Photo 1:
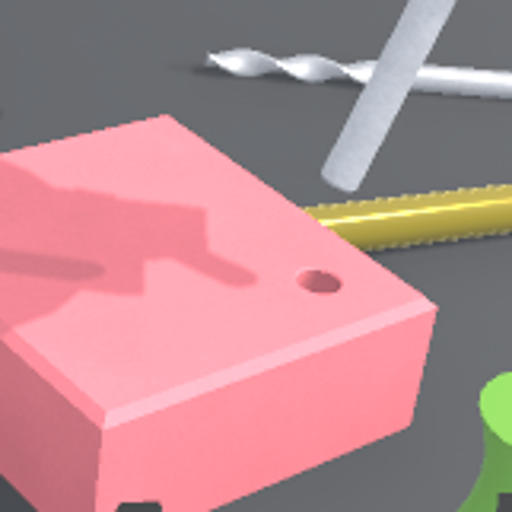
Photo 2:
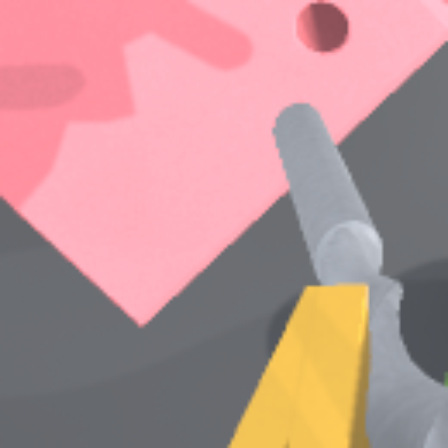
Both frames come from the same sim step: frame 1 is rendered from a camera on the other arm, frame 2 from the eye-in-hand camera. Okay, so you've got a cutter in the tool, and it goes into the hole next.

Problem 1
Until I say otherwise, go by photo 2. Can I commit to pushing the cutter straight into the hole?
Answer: No. Tilt the cutter's tail end 13 deg left and 18 deg to the far side, pivoting on its leading end. Move the cutter 1.0 mm left and 2.7 mm to the near side. Then guide it straight in.
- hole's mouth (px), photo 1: x=318, y=280
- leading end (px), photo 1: x=337, y=184
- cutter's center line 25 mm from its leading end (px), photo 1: x=414, y=35
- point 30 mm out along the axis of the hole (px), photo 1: x=349, y=109
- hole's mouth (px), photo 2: x=321, y=28
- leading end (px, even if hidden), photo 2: x=297, y=127
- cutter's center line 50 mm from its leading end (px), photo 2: x=386, y=352
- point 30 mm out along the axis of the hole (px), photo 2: x=277, y=159
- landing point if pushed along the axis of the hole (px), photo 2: x=322, y=49
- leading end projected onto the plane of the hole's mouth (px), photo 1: x=318, y=289
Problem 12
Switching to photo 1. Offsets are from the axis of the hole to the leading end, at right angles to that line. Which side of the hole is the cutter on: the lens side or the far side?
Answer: the lens side
